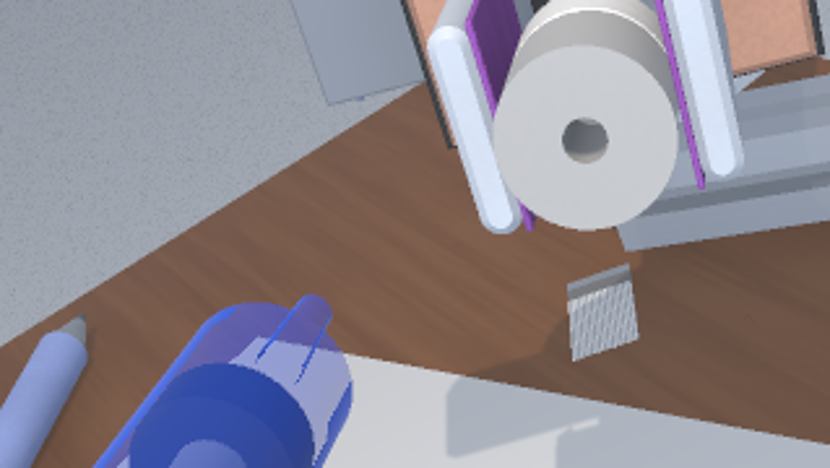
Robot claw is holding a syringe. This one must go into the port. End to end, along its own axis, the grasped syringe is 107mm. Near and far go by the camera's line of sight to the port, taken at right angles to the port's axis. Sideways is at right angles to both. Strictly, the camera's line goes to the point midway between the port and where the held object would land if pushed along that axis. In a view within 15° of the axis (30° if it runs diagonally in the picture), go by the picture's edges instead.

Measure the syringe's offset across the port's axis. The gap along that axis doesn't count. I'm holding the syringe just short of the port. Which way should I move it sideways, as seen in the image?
Right.

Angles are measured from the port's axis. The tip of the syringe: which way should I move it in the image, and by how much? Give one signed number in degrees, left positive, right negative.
3°

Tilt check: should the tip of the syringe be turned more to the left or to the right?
left

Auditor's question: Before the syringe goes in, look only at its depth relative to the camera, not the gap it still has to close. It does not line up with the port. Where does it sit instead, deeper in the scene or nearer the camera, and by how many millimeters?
Deeper in the scene, 18.4 mm

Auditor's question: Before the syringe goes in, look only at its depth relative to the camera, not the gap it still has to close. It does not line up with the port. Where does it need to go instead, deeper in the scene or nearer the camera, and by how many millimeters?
Nearer the camera, 18.4 mm

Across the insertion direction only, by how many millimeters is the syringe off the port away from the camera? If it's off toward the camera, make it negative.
+18.4 mm
